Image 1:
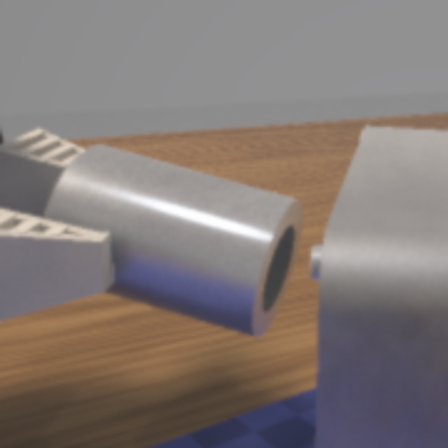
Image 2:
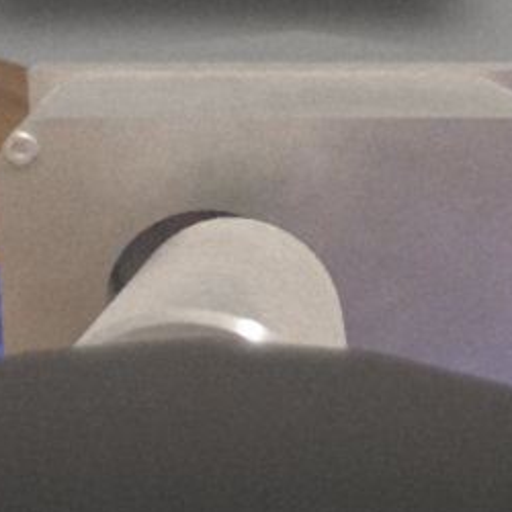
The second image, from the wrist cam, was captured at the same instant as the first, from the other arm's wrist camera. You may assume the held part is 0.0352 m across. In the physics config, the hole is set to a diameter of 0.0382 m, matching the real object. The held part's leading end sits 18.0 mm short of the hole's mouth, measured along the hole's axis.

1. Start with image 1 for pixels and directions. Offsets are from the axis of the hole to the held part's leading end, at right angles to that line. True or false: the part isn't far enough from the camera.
True
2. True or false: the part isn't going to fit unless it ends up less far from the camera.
False
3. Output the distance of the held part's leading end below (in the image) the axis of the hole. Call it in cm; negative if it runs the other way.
-0.39
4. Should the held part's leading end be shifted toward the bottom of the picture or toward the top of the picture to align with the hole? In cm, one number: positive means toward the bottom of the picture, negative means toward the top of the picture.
+0.39
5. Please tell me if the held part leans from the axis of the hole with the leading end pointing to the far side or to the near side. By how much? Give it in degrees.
3° to the near side
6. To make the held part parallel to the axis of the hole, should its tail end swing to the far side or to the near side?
near side
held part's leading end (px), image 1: (279, 268)
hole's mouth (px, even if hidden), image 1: (353, 288)
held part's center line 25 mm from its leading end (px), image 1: (183, 240)
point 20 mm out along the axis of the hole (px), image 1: (274, 283)
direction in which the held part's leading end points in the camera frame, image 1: [0.96, 0.27, -0.06]
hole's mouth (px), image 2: (206, 305)
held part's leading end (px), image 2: (234, 323)
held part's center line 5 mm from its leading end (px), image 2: (231, 333)
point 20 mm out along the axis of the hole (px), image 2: (207, 362)
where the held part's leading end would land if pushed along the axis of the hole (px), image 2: (230, 276)
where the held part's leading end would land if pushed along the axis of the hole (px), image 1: (352, 272)
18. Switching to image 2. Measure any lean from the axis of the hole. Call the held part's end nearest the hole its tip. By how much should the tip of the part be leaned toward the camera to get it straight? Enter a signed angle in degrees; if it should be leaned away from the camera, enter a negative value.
11°
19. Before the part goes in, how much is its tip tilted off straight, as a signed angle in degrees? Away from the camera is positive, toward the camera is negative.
+11°
